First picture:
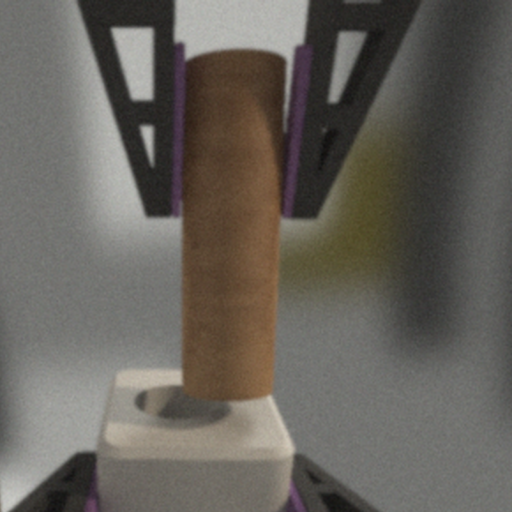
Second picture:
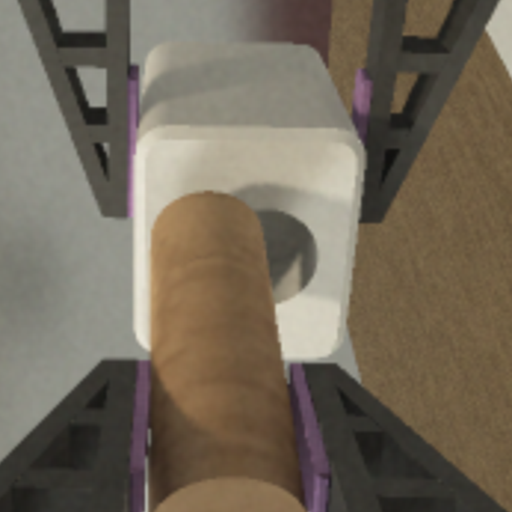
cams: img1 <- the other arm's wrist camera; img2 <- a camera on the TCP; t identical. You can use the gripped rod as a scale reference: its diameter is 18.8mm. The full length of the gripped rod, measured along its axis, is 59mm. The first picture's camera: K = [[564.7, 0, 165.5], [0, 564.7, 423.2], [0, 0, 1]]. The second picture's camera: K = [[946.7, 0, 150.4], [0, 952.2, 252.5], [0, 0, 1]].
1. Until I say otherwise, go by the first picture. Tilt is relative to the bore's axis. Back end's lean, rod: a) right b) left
b

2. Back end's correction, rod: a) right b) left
a

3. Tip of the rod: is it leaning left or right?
Right.

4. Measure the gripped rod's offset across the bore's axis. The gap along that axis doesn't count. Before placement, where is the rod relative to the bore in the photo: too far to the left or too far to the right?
It's too far to the right.

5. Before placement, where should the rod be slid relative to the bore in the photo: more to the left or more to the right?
It should be slid more to the left.

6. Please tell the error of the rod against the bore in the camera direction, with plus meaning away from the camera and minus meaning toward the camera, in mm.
-5.5 mm

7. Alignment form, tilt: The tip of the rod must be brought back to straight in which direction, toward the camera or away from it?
The tip must be brought back 8° away from the camera.

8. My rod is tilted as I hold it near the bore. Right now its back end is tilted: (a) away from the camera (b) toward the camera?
a
